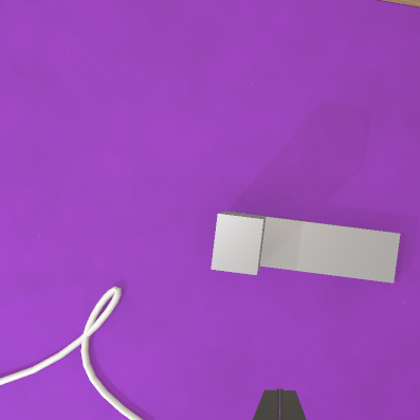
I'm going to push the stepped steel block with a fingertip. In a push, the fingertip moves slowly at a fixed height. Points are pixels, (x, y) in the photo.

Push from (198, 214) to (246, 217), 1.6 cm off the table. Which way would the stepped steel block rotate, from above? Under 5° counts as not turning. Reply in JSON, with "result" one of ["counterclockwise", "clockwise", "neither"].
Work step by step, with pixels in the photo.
In the photo, it goes mostly right.
The center of mass is at (275, 244).
The push's line passes above the center of mass.
Pushing right, above the center of mass, turns it clockwise.
Answer: {"result": "clockwise"}
